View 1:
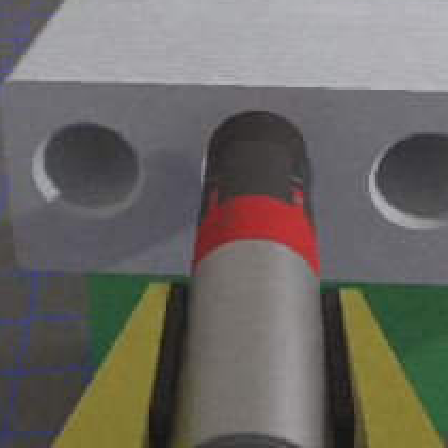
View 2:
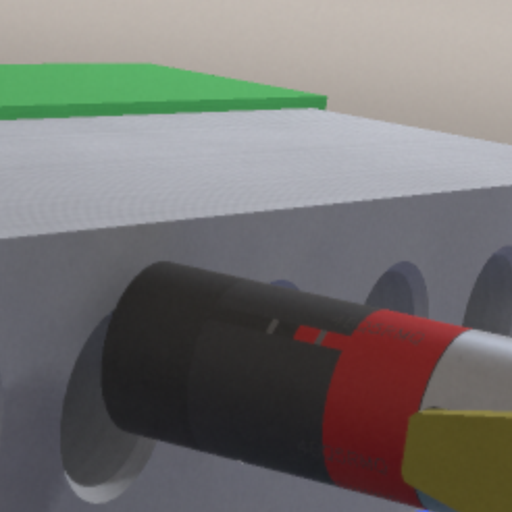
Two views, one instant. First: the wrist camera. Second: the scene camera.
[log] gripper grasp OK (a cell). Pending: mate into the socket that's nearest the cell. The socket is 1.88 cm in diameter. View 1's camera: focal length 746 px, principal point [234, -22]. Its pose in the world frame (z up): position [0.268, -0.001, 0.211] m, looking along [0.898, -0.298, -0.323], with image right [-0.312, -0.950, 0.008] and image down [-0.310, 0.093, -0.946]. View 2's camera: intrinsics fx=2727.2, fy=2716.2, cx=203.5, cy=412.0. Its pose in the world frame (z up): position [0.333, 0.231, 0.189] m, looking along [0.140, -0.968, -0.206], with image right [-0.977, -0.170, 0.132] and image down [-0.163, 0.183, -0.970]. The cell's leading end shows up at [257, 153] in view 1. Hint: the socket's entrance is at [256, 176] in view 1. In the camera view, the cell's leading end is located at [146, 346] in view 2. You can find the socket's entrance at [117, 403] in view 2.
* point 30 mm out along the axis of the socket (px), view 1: [253, 289]
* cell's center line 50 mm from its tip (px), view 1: [252, 379]
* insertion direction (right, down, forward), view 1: [0.04, -0.32, 0.95]
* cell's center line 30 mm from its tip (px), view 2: [404, 408]
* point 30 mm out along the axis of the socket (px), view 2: [371, 467]
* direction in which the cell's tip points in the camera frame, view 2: [-0.86, -0.22, 0.47]
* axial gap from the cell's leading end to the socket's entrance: 2.5 mm
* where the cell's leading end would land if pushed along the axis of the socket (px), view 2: [126, 341]
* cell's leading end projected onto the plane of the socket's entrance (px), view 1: [257, 146]
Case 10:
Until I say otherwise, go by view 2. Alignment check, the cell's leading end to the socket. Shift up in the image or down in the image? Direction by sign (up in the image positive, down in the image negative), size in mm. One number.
-6.4
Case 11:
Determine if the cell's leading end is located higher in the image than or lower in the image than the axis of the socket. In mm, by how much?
higher, 6.4 mm
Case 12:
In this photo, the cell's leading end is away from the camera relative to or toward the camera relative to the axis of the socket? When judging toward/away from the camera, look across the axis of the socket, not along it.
toward
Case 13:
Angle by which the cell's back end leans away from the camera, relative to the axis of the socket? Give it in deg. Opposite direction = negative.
0
